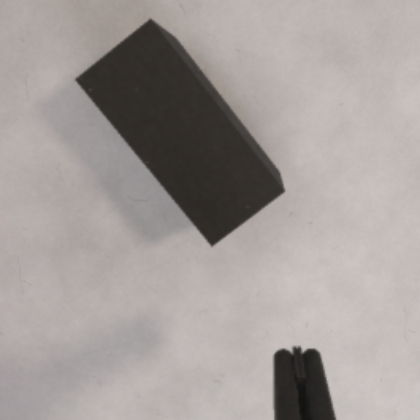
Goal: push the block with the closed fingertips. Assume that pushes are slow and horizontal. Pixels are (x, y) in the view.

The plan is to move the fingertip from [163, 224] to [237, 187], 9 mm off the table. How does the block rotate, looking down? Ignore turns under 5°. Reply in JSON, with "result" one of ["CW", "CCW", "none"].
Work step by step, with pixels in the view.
In the view, it goes mostly right.
The center of mass is at [192, 132]. Projected to the push's height, it's at [197, 130].
The push's line passes below the center of mass.
Pushing right, below the center of mass, turns it counterclockwise.
Answer: {"result": "CCW"}
